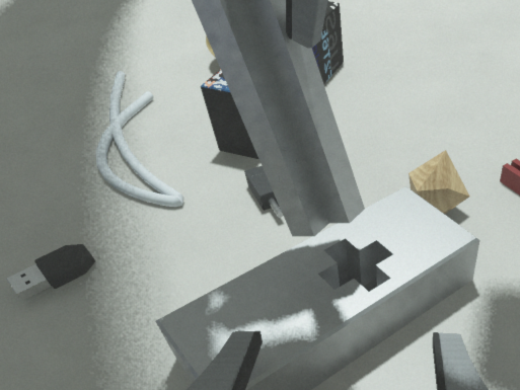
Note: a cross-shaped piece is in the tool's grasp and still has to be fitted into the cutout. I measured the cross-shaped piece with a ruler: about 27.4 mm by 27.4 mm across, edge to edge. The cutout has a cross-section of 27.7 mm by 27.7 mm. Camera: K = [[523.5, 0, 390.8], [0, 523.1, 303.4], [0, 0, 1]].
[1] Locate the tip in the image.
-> [326, 216]
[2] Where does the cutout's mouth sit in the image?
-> [356, 263]
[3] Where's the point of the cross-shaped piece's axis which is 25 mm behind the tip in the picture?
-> [300, 148]
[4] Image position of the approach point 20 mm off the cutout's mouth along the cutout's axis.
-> [353, 222]
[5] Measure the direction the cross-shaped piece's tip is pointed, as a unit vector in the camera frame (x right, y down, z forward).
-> [0.27, 0.80, 0.53]
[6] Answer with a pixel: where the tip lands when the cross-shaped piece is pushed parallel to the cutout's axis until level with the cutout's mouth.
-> [330, 253]
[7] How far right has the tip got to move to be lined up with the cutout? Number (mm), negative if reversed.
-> +9.1
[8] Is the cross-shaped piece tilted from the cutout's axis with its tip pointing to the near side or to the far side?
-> Near side
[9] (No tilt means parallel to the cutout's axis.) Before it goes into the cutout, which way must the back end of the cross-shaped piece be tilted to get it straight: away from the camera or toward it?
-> The back end must be tilted 18° toward the camera.
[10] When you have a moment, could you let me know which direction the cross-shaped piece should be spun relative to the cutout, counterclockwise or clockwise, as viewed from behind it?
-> Clockwise
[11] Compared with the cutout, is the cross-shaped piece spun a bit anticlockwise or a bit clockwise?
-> anticlockwise
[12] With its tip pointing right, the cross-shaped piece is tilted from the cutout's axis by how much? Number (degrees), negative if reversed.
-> +13
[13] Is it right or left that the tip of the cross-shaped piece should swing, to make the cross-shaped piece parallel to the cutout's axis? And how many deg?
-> 13° left
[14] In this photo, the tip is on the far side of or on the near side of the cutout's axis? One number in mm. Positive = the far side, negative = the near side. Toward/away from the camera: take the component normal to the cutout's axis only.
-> +6.5
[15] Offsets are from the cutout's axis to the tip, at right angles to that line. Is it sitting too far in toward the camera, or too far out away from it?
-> Too far out away from it
